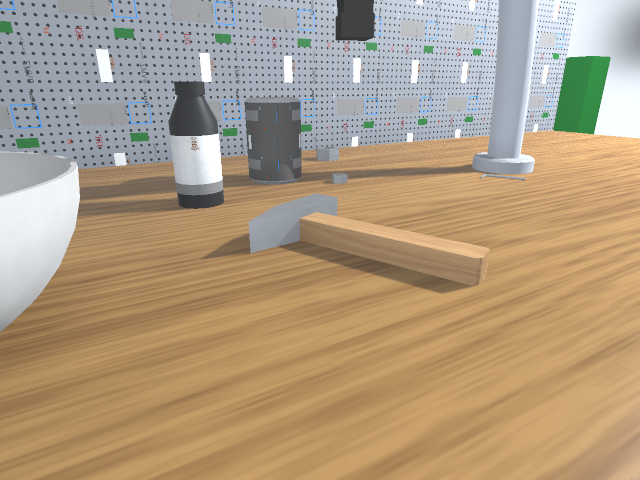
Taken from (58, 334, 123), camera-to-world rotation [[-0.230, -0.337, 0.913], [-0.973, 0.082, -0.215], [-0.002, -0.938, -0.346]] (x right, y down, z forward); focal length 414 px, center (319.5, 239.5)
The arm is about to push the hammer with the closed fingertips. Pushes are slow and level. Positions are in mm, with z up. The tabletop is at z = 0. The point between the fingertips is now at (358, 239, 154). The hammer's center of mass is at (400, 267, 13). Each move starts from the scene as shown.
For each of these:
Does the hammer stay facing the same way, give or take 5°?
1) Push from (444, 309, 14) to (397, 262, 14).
Yes
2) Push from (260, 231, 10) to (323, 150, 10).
No
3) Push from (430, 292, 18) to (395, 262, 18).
Yes
